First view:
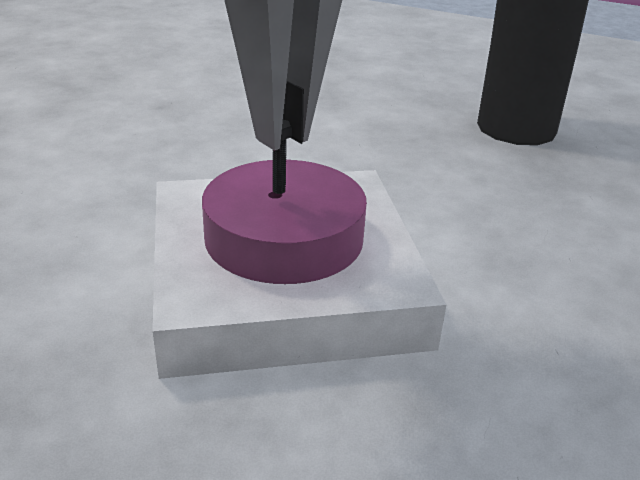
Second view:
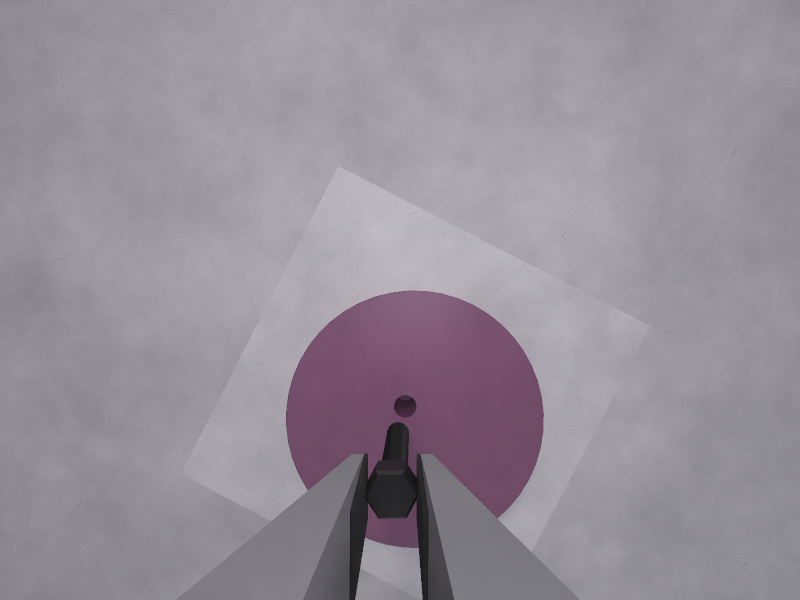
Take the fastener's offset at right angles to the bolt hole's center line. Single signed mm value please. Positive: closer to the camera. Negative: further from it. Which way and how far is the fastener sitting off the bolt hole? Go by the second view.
-8
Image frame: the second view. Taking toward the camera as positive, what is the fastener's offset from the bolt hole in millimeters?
-8 mm
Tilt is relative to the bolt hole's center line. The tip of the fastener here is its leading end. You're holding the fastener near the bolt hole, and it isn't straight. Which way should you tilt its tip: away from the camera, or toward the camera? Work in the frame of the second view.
away
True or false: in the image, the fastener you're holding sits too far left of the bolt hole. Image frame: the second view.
True
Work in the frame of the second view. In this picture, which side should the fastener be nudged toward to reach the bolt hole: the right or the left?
It should be nudged toward the right.
